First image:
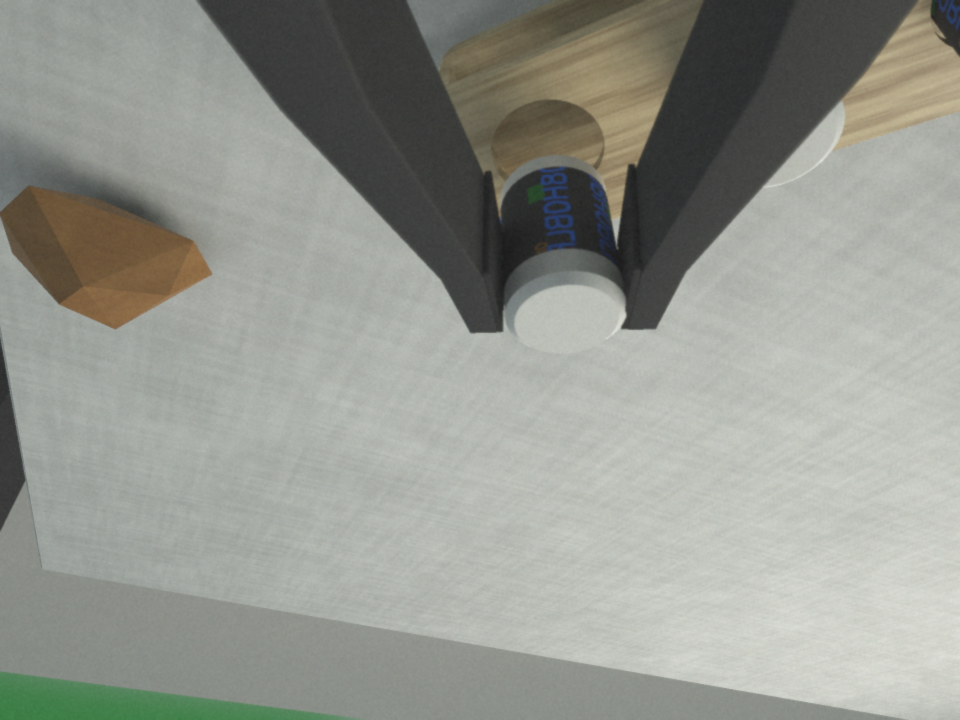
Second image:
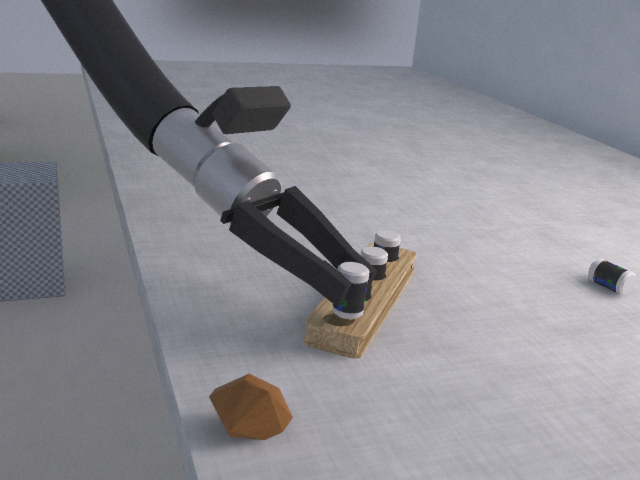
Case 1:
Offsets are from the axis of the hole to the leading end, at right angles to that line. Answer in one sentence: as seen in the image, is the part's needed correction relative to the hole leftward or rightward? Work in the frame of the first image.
Its needed correction is leftward.
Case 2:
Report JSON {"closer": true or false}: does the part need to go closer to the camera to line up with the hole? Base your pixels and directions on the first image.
{"closer": true}
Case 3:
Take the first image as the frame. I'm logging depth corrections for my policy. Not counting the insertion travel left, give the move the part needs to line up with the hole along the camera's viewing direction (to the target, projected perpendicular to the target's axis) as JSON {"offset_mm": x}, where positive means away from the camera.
{"offset_mm": -8}
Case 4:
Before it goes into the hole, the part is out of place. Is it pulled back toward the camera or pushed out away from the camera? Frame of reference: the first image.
Pushed out
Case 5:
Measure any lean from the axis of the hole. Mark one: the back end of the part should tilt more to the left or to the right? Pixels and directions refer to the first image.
left
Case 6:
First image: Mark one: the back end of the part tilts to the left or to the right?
right
